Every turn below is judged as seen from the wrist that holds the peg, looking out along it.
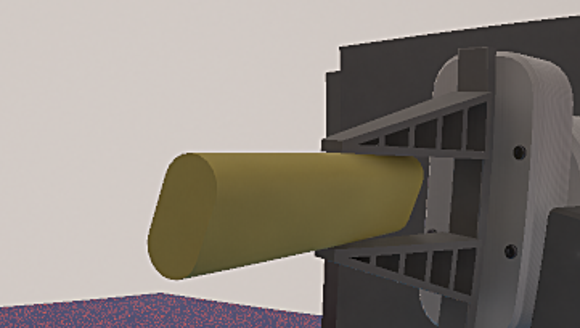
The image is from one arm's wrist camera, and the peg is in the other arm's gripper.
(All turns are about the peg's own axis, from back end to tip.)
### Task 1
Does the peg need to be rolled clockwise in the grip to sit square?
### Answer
yes
